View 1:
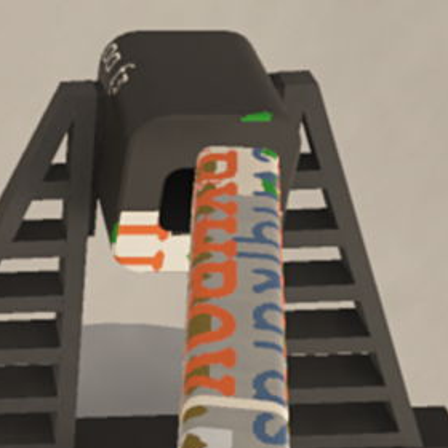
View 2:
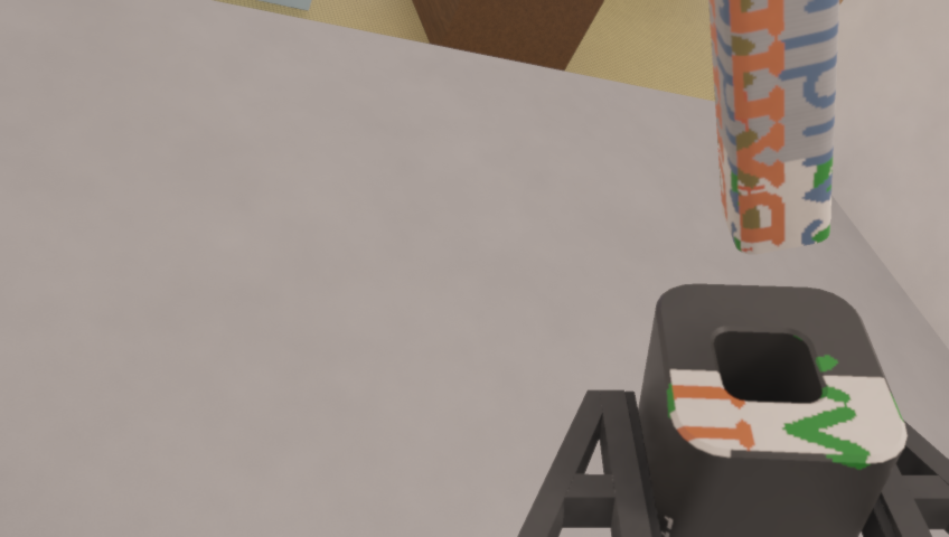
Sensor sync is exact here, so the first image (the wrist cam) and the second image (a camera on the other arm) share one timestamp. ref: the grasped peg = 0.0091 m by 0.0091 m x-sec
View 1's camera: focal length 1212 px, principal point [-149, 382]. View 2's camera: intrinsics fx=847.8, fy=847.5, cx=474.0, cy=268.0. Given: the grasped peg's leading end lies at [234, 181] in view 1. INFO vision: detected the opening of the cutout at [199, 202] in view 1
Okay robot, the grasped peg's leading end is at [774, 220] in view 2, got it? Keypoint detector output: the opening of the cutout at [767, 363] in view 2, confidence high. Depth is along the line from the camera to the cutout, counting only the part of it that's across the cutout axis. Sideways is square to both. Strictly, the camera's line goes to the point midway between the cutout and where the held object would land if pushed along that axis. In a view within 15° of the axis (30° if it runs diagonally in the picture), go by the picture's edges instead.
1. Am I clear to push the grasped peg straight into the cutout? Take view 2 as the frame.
No. Swing the grasped peg's back end 12° right and 6° farther from the camera, pivoting on its tip. Turn it 4° clockwise, as seen from its back end. Move the grasped peg 3.2 mm right and 9.1 mm closer to the camera. Then guide it straight in.
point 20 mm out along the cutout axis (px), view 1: [233, 292]
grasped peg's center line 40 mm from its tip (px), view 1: [231, 399]
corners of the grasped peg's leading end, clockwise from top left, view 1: [199, 145], [280, 149], [269, 216], [191, 211]
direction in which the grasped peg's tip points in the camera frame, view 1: [0.24, -0.64, 0.73]
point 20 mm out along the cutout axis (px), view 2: [816, 204]
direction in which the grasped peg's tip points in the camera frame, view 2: [0.24, 0.74, 0.63]
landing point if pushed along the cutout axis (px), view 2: [752, 298]
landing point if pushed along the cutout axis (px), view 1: [215, 136]
